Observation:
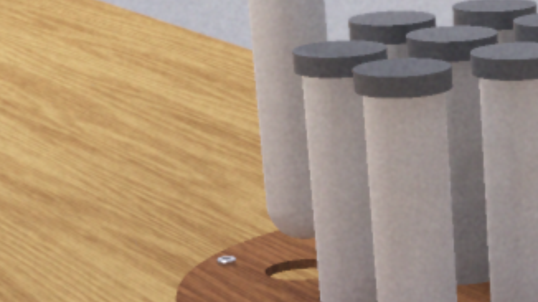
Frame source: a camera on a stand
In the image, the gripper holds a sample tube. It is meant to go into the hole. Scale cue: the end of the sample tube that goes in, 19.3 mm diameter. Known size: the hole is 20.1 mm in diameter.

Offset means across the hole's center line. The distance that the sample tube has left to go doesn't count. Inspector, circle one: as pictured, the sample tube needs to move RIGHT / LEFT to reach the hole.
Left
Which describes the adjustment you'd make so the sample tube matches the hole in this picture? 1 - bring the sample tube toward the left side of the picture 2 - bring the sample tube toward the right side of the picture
1
